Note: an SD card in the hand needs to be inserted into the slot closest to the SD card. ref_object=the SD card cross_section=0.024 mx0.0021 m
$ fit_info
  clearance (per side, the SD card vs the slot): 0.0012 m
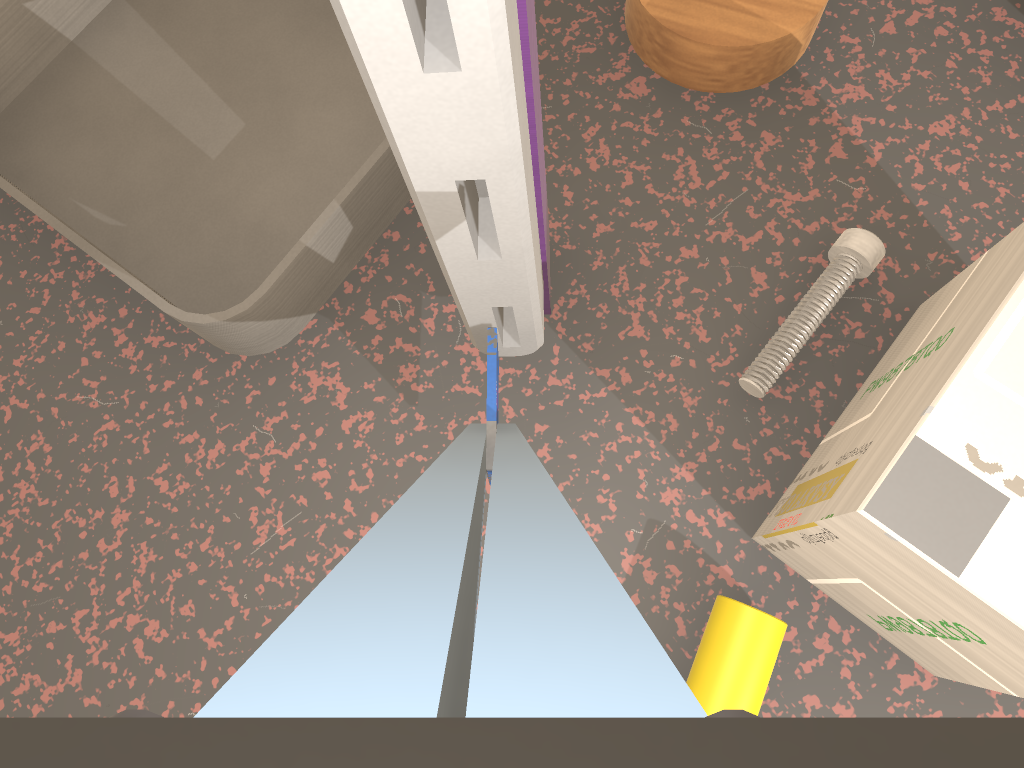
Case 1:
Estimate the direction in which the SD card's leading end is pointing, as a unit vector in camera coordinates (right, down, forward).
[0.00, -0.96, 0.27]
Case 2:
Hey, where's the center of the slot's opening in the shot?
(507, 328)
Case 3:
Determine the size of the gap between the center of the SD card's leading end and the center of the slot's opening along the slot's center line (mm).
1 mm
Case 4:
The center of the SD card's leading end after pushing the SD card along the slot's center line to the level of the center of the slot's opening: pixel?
(493, 339)
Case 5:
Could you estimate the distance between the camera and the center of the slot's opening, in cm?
16.3 cm
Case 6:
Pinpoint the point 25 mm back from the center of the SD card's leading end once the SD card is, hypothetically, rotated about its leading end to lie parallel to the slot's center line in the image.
(492, 447)
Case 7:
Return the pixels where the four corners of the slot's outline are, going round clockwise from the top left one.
(491, 307), (512, 306), (521, 346), (503, 347)
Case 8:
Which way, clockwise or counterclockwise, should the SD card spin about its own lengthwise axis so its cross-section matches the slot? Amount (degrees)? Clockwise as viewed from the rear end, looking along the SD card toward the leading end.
counterclockwise, 4.7°
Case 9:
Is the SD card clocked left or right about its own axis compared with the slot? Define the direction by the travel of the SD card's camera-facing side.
right
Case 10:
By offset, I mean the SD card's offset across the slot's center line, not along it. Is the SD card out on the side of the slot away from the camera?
Yes
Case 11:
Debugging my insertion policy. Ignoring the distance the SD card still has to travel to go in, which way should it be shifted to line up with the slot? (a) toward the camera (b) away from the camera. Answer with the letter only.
a
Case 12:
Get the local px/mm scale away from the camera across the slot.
1.5
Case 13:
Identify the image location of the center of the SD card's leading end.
(493, 344)
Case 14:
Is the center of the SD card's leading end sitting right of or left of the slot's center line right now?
left
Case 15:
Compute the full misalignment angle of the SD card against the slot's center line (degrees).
0.0°
